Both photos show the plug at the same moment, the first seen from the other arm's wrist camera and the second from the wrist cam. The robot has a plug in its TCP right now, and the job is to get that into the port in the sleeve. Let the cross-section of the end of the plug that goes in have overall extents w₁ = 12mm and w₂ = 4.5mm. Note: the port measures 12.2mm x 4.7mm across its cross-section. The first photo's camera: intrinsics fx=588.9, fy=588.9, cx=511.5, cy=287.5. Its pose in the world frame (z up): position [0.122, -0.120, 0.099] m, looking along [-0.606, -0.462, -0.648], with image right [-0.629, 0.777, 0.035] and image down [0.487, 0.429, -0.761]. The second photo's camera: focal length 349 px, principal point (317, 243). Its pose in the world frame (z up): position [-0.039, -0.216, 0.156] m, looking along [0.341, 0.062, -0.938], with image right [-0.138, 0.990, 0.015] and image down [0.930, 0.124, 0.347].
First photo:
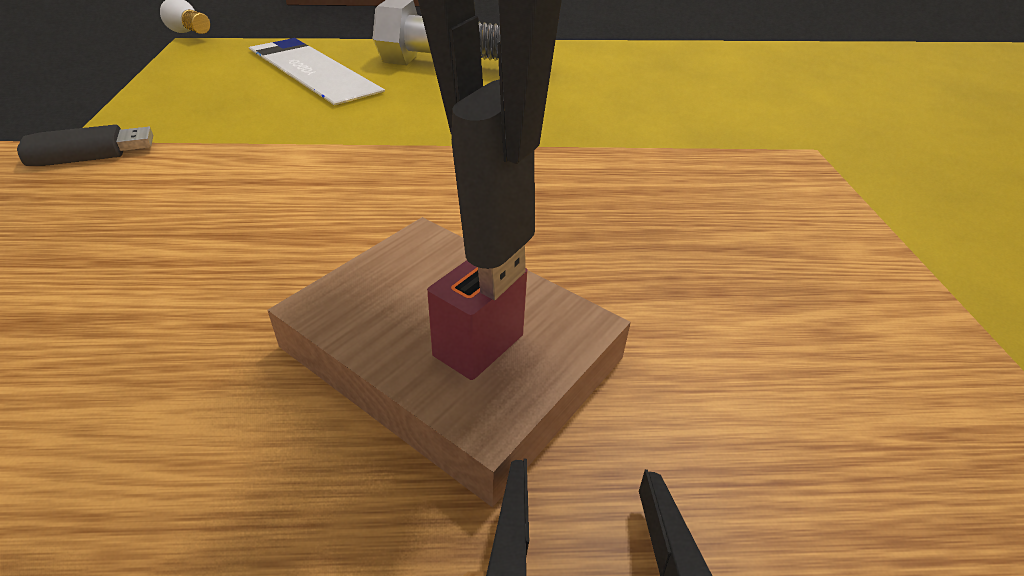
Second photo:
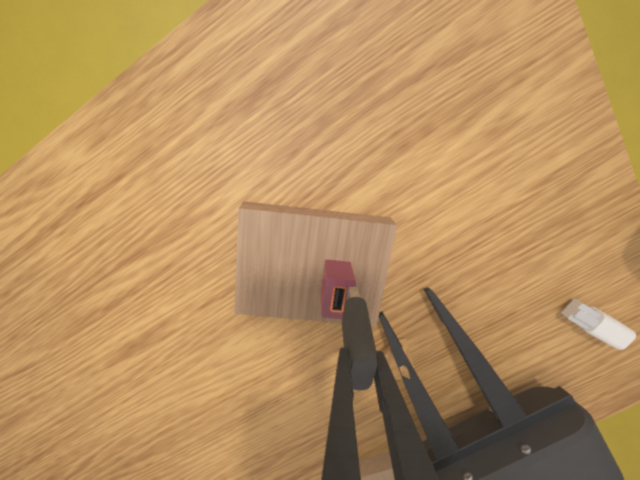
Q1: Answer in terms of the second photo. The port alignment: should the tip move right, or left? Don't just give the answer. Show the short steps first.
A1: Tip at (351, 297), port at (338, 299)
Gap along the axis ≈ 0.8 mm
Pushed straight in, it lands at (351, 296)
Its miss has a component of 13.0 px right
Scale that way ≈ 2.1 px/mm
Offset = 13.0 / 2.1 = 6.2 mm
Answer: Left
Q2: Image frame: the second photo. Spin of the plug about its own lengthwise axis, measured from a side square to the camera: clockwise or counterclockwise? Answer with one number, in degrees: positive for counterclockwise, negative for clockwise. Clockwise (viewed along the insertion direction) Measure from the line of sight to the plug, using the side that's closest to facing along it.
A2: -16
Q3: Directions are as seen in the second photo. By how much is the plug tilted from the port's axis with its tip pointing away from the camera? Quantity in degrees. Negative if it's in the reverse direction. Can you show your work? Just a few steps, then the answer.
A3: If it were straight, the plug would be seen about 30° from end-on
It's seen about 36° from end-on
Its tail end leans 36 - 30 = 6° away from the camera, so its tip points toward the camera
Answer: -6
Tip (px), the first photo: (503, 282)
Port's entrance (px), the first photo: (478, 279)
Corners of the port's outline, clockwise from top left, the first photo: (454, 287), (487, 263), (502, 271), (469, 296)
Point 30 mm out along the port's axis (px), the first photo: (478, 167)
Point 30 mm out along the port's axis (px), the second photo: (343, 336)
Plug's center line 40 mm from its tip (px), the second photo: (360, 360)
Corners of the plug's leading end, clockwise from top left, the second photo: (348, 286), (358, 287), (354, 308), (344, 307)
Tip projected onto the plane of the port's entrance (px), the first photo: (503, 284)
